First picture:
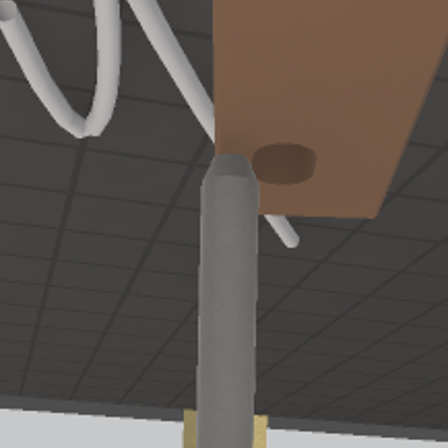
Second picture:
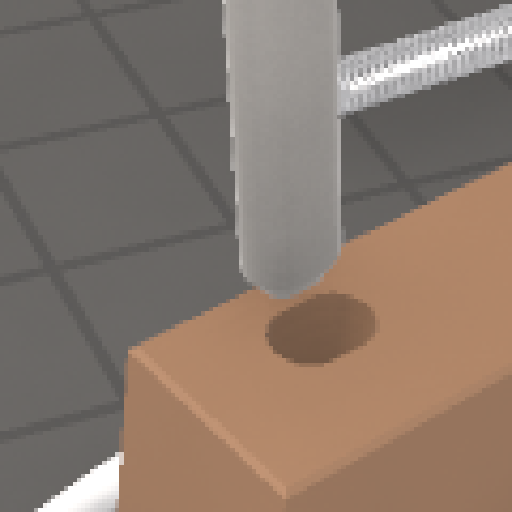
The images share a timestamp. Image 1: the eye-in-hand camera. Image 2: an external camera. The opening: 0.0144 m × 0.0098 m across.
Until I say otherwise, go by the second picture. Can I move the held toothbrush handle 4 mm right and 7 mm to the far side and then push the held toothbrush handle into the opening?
Not yet. That move goes the wrong way. Swing the held toothbrush handle's back end 6 deg right and 7 deg to the far side, pivoting on its leading end. Twist it 3 deg counterclockwise, as seen from its back end. Shift the held toothbrush handle 4 mm right and 7 mm to the near side. Then guide it straight in.
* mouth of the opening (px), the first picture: (283, 165)
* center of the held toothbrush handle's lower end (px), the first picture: (230, 161)
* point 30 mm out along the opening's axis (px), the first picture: (279, 354)
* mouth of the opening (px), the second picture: (322, 328)
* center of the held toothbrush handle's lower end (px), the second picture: (292, 277)
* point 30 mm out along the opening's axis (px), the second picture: (348, 124)
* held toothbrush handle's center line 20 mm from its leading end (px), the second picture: (287, 157)
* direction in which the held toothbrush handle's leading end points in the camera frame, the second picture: [0.05, 0.75, 0.66]
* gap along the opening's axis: 1 mm
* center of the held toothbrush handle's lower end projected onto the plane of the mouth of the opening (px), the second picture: (291, 282)
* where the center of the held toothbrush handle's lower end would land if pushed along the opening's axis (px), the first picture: (230, 156)
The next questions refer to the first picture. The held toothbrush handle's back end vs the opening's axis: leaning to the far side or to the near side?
far side
